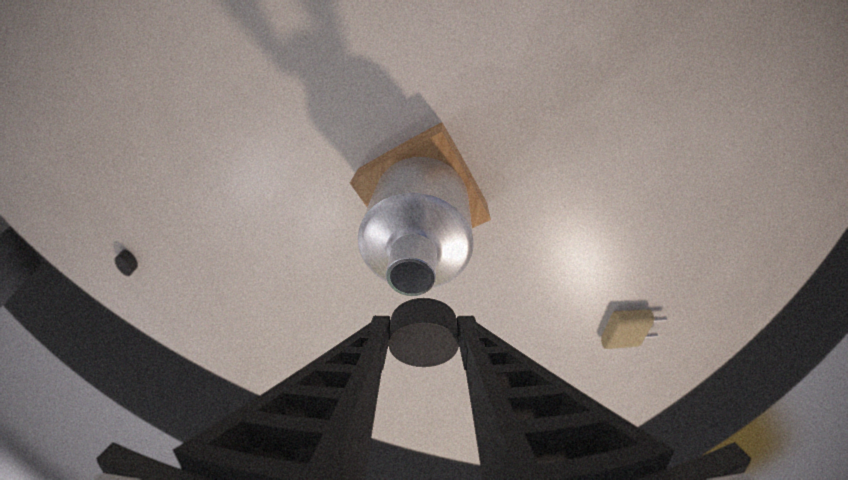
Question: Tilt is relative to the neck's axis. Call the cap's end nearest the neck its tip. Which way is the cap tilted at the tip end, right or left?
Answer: Left
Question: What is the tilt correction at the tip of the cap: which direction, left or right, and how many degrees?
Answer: Right, 3°
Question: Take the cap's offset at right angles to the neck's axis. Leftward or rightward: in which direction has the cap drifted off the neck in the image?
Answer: Rightward
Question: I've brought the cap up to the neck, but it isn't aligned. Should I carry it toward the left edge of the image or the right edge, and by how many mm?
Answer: The left edge, 6.1 mm
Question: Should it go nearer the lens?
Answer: Yes
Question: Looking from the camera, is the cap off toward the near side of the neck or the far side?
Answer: Far side
